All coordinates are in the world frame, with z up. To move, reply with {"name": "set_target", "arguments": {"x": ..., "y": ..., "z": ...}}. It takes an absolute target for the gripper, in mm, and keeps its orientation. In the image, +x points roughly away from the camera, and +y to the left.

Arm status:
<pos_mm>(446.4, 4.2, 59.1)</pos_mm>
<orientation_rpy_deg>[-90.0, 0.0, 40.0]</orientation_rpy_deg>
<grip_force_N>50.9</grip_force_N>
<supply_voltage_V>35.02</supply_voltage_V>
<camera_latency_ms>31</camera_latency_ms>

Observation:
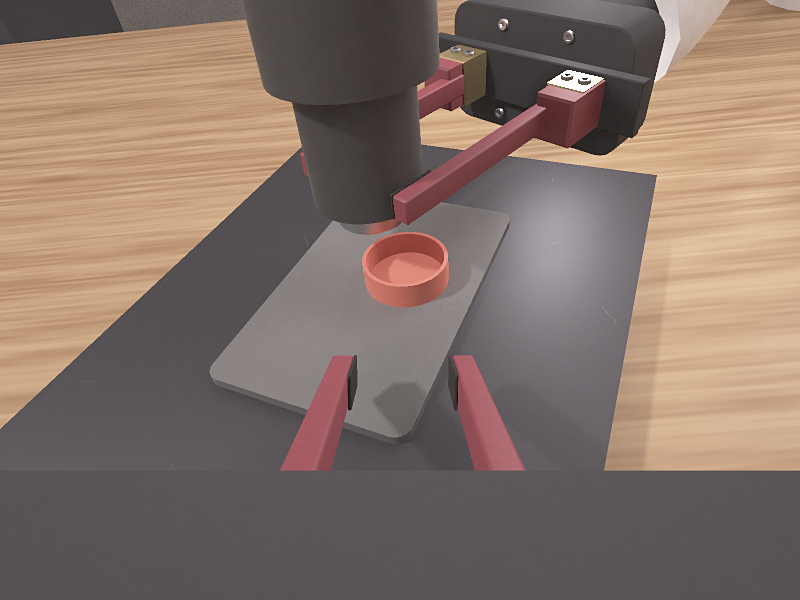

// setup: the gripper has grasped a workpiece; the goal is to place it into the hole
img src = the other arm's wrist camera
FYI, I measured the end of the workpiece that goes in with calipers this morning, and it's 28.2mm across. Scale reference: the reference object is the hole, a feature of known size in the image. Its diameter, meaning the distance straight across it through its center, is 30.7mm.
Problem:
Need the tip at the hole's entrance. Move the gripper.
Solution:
{"name": "set_target", "arguments": {"x": 431.8, "y": -6.1, "z": 47.5}}

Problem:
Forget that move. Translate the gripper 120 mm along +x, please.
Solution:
{"name": "set_target", "arguments": {"x": 566.4, "y": 4.2, "z": 59.1}}
